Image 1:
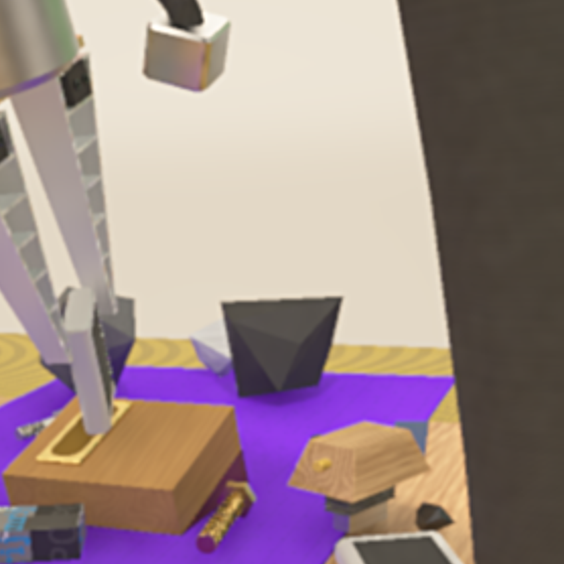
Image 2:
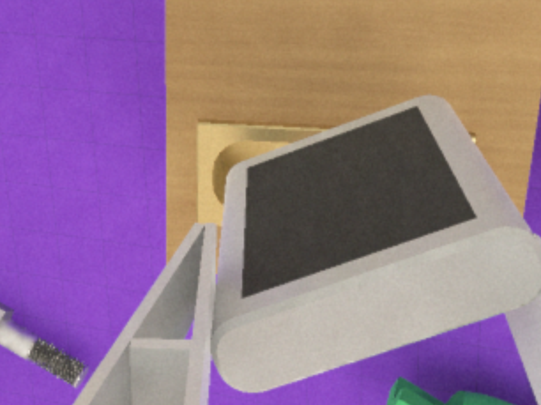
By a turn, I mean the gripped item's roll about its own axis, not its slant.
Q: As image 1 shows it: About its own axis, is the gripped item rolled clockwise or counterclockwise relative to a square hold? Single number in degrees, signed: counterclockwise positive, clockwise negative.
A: 23
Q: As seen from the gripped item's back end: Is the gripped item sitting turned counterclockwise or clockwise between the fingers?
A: Counterclockwise
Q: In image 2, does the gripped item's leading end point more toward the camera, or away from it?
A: Away
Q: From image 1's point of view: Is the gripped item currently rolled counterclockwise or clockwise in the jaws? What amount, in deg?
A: 23 degrees counterclockwise
